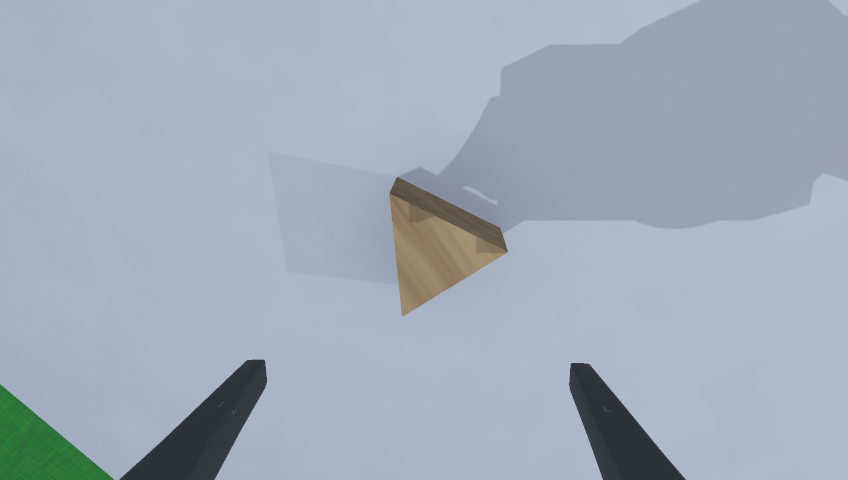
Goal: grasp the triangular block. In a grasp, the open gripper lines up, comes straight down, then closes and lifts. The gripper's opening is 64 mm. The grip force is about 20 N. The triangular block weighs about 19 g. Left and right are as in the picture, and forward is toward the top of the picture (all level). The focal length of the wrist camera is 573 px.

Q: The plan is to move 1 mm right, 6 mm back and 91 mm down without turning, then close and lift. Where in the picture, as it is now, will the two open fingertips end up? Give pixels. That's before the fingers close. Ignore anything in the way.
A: [346, 259] and [521, 259]

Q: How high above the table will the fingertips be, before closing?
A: 34 mm

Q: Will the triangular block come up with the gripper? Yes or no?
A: No

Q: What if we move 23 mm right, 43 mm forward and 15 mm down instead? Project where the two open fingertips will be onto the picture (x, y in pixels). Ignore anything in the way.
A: [378, 159] and [681, 158]

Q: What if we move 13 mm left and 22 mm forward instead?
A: [192, 273] and [509, 274]
